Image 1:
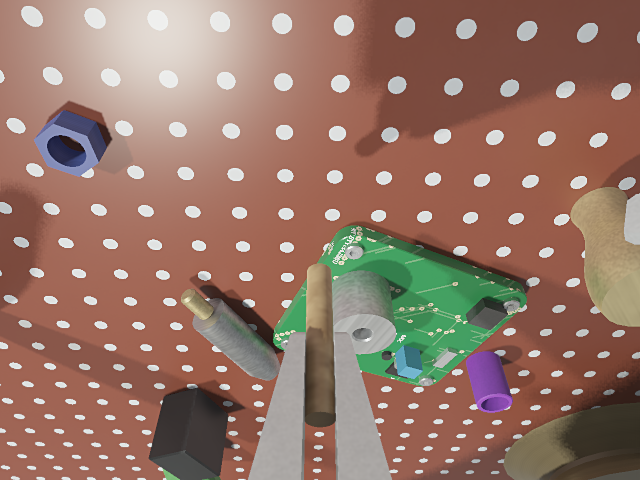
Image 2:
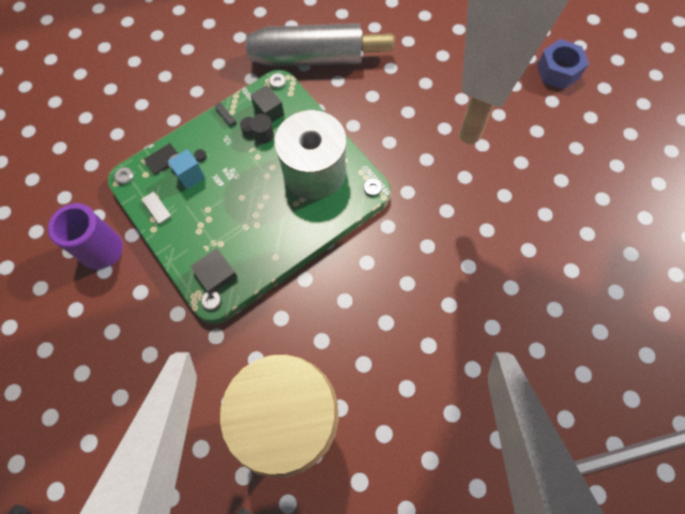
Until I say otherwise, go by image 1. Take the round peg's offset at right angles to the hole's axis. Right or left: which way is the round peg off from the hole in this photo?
It's off to the left.
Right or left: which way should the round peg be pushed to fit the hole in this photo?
It should be pushed to the right.
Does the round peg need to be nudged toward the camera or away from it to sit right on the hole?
Away from it
